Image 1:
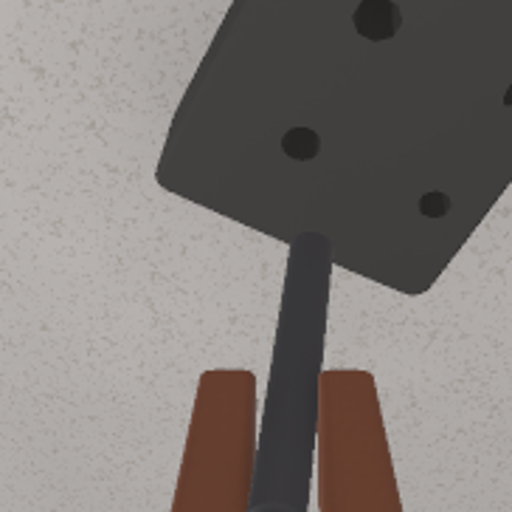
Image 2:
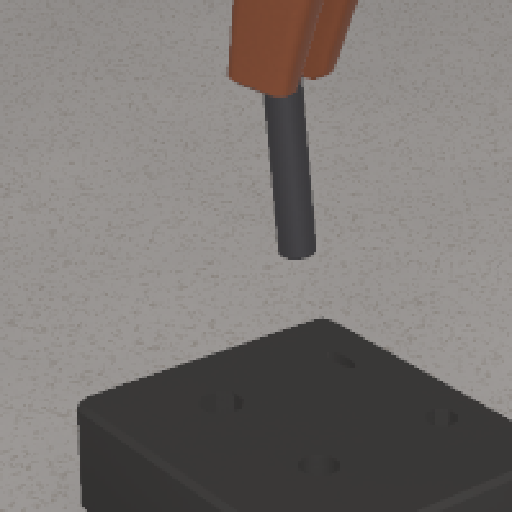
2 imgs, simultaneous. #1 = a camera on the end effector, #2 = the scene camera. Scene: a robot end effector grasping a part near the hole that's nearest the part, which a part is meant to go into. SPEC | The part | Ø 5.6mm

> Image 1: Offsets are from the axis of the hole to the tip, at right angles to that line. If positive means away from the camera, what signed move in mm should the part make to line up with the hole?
+6 mm
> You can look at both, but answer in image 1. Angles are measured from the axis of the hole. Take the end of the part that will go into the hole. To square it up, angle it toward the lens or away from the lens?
Toward the lens
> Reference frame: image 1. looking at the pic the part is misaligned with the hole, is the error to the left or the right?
to the right
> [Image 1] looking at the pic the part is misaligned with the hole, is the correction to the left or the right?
to the left
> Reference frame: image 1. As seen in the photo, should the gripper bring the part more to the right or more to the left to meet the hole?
It should bring it more to the left.
